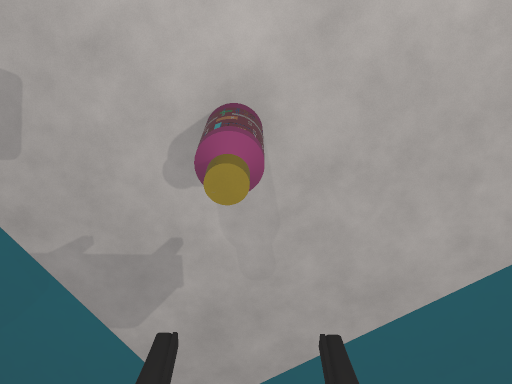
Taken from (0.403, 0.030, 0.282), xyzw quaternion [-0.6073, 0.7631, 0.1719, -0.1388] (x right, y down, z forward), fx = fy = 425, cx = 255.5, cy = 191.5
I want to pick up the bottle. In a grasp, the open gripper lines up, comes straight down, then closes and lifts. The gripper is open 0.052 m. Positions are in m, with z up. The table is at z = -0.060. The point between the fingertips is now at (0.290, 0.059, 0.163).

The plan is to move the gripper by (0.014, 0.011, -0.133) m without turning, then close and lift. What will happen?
It's held firmly, and lifts cleanly.

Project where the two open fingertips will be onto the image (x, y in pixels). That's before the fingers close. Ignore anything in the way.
(188, 171) and (269, 172)
